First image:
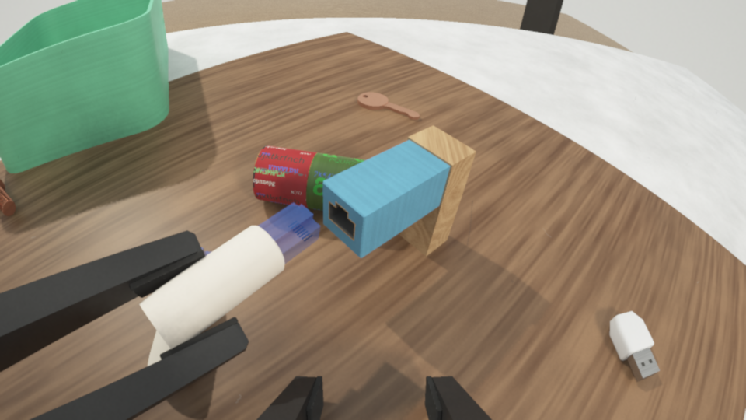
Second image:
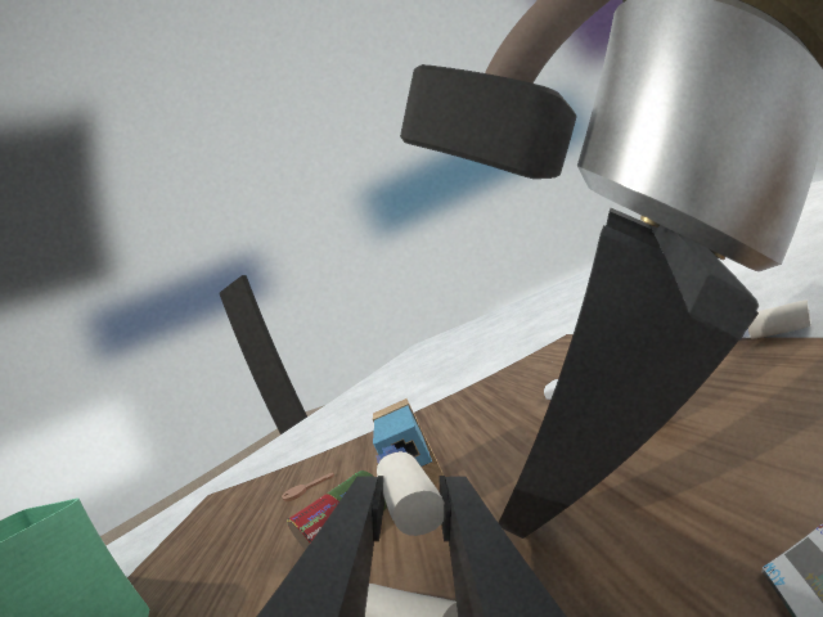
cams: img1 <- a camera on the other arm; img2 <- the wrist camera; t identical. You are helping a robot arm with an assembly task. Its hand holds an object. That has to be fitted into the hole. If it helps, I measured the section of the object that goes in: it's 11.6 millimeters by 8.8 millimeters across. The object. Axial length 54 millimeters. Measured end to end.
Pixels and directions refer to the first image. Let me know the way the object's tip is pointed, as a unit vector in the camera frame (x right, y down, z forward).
[0.63, -0.49, 0.60]
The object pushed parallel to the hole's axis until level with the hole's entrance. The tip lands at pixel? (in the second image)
(391, 450)
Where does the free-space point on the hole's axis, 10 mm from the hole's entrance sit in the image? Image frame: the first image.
(315, 235)
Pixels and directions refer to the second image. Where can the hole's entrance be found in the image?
(403, 453)
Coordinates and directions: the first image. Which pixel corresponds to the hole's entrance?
(341, 220)
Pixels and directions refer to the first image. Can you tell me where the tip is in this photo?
(306, 220)
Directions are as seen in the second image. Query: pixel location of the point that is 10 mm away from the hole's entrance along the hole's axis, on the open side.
(404, 461)
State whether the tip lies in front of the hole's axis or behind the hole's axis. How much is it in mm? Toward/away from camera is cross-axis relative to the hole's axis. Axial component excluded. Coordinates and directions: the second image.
In front, 2 mm
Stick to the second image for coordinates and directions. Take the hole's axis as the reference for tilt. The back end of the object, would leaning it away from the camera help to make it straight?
Yes
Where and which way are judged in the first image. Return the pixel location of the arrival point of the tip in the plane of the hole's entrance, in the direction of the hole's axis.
(333, 205)
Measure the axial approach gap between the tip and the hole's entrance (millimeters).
10 mm
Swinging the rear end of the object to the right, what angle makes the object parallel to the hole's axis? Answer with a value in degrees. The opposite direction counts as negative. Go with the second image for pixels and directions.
-7
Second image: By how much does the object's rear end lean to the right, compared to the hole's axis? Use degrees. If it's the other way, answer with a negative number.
7
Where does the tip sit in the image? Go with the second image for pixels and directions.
(391, 458)
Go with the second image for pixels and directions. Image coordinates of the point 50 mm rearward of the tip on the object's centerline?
(417, 508)
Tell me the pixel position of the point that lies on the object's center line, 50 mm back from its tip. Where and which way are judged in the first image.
(166, 320)
